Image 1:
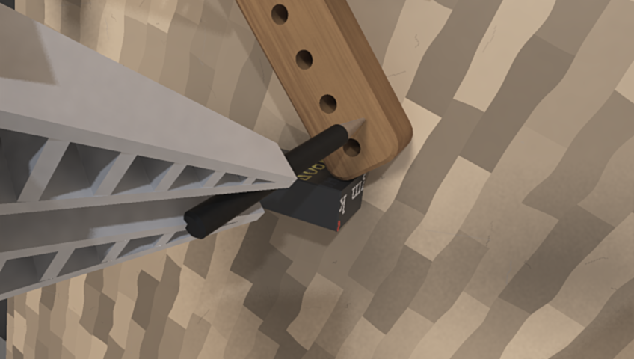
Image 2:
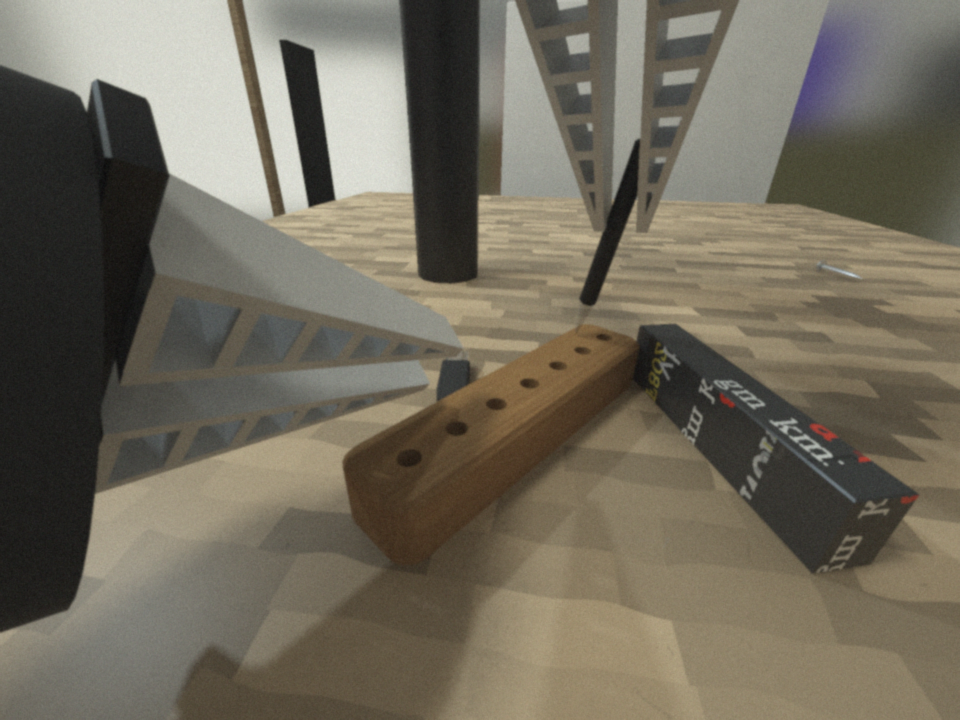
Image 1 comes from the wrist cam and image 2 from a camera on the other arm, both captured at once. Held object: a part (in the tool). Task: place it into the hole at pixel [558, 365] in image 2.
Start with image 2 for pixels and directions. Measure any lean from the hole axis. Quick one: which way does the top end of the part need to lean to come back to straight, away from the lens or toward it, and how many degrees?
Away from the lens, 5°
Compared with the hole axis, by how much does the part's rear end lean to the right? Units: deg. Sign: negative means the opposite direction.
11
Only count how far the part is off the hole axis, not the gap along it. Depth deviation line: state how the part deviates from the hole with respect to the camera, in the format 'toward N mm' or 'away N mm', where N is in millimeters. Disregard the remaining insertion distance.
away 34 mm
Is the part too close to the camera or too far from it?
Too far
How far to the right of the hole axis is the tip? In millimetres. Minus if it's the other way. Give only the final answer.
6
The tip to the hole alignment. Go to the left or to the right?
left
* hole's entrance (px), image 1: [304, 59]
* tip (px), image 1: [363, 119]
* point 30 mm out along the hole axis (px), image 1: [264, 68]
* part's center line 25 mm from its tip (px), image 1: [328, 141]
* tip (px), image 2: [576, 332]
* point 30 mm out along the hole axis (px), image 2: [565, 301]
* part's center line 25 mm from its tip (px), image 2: [592, 287]
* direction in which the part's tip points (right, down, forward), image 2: [-0.17, 0.81, 0.57]
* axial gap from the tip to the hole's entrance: 2 mm
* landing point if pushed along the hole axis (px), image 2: [575, 335]
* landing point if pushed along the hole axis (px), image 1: [365, 118]
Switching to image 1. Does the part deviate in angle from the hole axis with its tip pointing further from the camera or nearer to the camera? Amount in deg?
12 deg nearer
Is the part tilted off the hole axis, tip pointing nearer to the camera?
yes
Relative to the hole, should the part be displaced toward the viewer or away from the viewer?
Away from the viewer
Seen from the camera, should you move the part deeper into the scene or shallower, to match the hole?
Deeper
